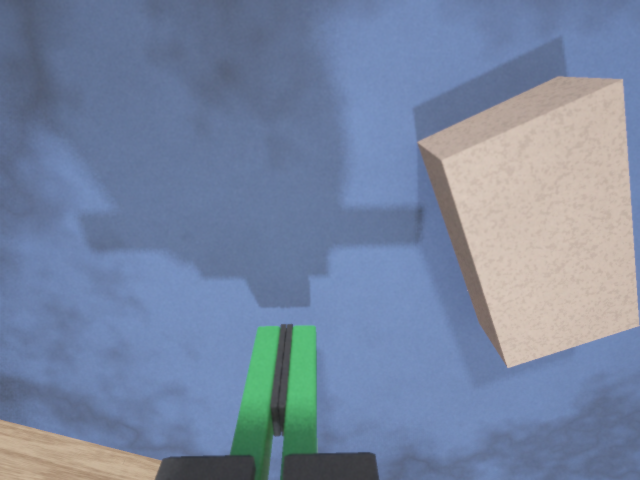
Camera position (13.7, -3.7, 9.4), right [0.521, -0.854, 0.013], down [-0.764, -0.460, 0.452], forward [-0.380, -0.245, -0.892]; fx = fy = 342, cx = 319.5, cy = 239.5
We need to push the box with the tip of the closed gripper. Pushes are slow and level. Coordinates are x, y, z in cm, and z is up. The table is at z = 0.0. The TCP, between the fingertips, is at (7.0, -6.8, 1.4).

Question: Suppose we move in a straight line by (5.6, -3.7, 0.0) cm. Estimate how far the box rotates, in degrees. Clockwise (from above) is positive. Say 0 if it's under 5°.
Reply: 0
